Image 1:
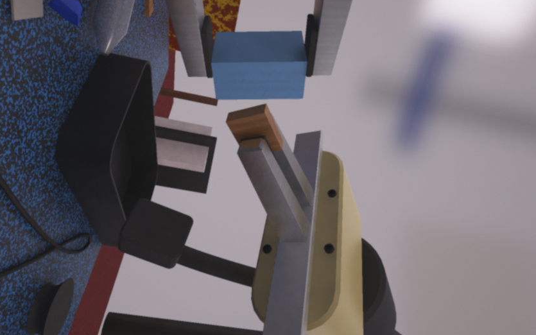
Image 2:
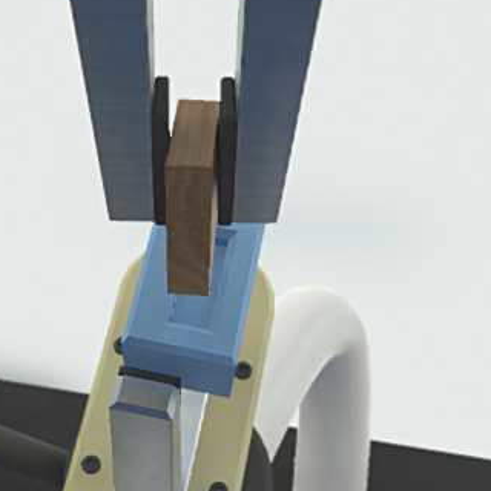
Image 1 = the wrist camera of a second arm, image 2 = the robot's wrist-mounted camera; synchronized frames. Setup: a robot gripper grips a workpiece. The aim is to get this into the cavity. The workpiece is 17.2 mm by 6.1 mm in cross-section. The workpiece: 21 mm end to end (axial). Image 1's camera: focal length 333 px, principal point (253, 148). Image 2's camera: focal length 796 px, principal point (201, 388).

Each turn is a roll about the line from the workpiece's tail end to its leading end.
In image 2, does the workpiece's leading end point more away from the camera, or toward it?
away
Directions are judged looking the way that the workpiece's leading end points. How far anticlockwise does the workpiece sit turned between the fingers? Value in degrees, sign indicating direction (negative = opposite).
-4
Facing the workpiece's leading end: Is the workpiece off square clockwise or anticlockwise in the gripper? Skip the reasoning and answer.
anticlockwise
